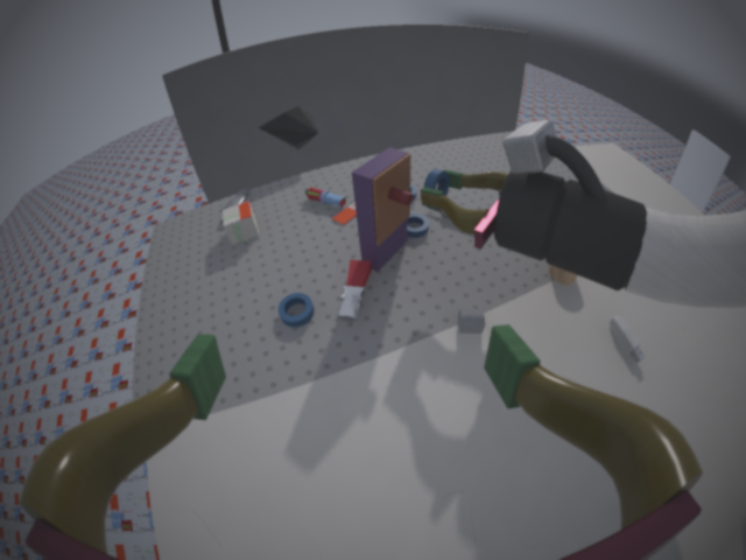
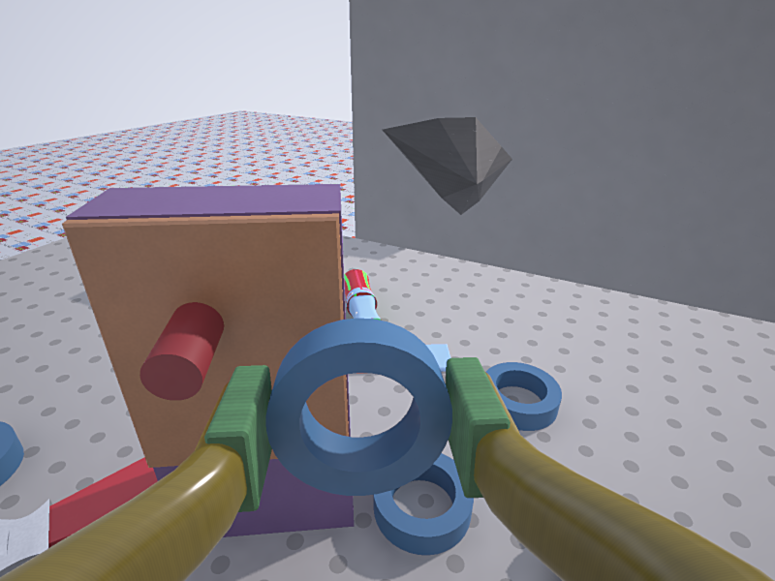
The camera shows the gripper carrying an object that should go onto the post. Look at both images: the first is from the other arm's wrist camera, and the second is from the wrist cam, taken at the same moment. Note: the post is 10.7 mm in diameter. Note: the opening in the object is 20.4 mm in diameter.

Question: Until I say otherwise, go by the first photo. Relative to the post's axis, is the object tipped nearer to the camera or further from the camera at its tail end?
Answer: nearer
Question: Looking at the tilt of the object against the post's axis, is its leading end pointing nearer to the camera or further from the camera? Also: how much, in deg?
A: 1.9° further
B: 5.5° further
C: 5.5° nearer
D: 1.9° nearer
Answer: B
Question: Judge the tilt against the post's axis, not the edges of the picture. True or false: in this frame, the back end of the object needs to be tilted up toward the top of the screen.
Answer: False
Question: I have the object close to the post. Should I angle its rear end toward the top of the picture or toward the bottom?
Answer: Bottom
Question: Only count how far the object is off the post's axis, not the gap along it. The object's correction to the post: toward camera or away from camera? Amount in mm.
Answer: Toward camera, 29.6 mm.
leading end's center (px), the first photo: (432,186)
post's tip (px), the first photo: (409,199)
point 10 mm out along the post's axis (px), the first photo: (420,203)
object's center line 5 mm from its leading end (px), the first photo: (437,187)
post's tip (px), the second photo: (171,378)
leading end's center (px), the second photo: (359,393)
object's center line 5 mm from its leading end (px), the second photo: (360,409)
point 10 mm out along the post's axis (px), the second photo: (151,418)
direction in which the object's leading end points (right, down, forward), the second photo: [-0.07, -0.36, 0.93]
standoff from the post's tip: 2.2 mm
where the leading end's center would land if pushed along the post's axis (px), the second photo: (359,385)
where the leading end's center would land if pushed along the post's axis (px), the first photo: (429,185)
